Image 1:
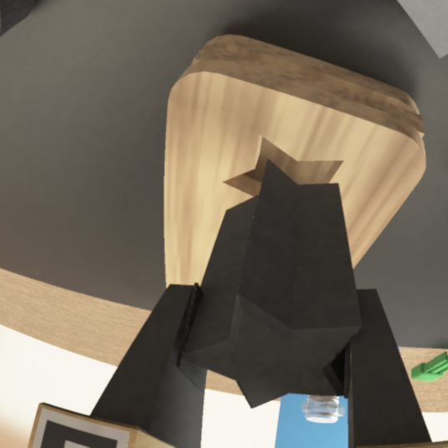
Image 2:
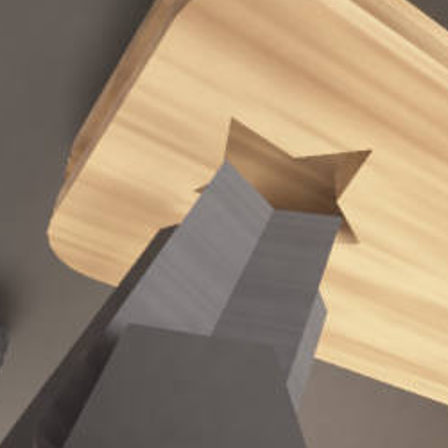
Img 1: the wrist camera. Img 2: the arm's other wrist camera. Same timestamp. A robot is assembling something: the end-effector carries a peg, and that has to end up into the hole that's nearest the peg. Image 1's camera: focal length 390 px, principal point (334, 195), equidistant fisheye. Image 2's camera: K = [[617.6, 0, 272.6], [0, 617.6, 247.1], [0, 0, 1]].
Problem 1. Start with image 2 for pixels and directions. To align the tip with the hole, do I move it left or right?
right
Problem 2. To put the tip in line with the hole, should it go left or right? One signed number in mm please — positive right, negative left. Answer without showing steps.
2.9
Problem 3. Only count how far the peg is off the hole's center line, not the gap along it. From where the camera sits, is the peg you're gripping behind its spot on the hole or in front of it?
In front
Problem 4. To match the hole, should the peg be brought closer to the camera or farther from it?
Farther
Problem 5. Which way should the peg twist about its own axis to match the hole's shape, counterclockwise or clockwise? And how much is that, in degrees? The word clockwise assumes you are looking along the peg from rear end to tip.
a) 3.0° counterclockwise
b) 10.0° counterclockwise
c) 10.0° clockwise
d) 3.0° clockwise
a
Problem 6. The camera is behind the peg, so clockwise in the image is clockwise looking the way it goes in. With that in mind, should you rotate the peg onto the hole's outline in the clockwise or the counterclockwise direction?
Rotate it in the counterclockwise direction.
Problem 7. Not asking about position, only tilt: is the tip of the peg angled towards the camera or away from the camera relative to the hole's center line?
away
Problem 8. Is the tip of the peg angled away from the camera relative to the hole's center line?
yes
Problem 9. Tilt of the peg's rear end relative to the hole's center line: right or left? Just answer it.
left
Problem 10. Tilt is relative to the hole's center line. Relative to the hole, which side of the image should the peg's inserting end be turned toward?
Left
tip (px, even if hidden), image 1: (286, 210)
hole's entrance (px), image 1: (286, 186)
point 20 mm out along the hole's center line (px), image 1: (274, 244)
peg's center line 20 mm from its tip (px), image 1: (282, 257)
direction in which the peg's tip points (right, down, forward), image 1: [-0.06, -0.46, 0.88]
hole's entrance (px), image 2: (274, 203)
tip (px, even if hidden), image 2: (256, 245)
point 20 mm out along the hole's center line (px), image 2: (276, 299)
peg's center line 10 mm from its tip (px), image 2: (236, 285)
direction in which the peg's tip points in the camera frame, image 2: [0.27, -0.58, 0.77]
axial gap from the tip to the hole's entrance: 11.8 mm
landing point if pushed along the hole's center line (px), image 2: (256, 191)
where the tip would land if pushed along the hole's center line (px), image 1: (293, 178)
